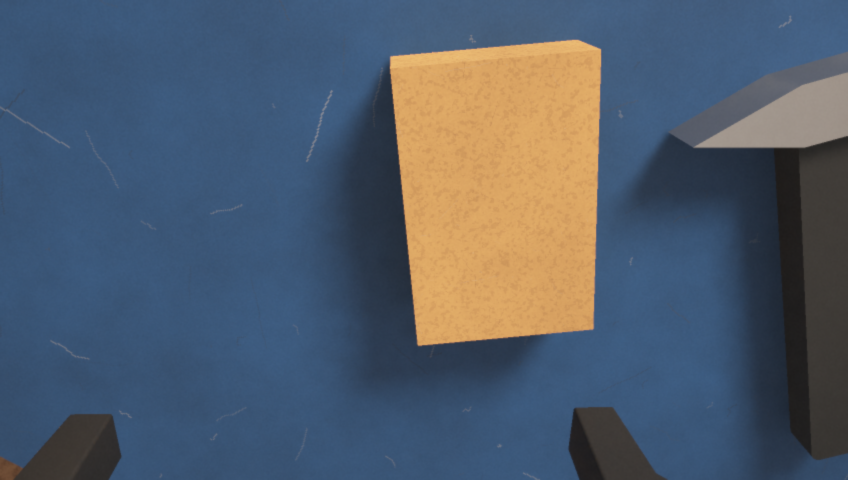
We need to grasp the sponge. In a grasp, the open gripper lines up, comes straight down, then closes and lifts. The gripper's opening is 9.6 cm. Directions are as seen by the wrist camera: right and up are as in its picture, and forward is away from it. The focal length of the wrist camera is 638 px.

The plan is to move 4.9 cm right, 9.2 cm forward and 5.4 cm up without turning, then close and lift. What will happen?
It's held firmly, and lifts cleanly.
